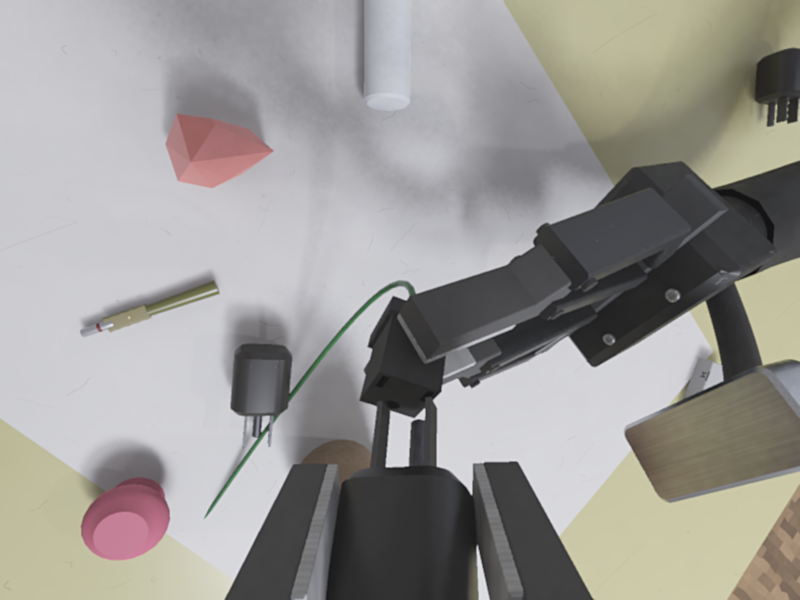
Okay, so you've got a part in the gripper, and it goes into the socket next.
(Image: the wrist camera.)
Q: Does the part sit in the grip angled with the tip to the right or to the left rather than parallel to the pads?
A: right
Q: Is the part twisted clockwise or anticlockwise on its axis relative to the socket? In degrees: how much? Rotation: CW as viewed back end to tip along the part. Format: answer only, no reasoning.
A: 38° anticlockwise
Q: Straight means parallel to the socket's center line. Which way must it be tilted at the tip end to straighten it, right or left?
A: right
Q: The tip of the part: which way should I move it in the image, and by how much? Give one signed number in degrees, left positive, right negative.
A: -6°
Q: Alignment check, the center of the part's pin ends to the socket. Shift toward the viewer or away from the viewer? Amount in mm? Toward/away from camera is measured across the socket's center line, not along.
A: 1.5 mm away
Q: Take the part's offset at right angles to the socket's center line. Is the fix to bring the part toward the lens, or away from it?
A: Away from the lens, 1.5 mm.
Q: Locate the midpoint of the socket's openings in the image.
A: (398, 396)
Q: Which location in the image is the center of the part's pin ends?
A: (413, 412)
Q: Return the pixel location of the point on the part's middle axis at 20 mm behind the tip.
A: (409, 492)
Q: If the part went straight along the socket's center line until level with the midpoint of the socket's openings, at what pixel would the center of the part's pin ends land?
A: (415, 397)
